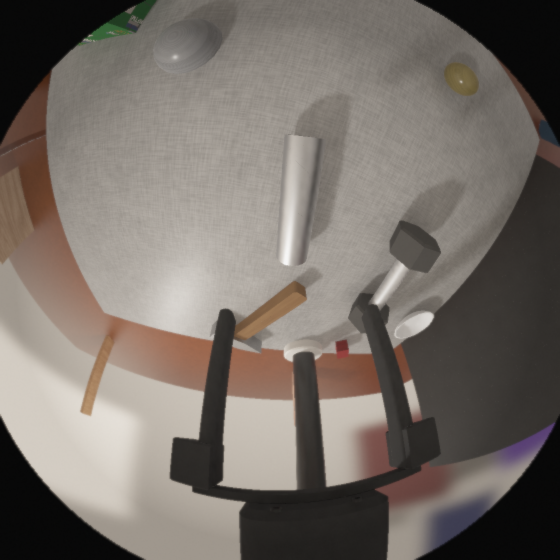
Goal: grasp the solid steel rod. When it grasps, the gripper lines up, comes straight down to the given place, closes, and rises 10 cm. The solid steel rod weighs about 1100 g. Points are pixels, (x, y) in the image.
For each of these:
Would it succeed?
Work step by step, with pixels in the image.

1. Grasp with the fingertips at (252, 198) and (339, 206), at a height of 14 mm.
Way in: clear.
The fingers overlap it by 23 mm from their tips.
Width at the pads: 36 mm
Once gripped, the pads press on it head-on.
Weight: about 1100 g
Center of mass: (298, 202), 0 mm horizontally from the middle of where it's gripped
The pads can hold that.
Answer: Yes
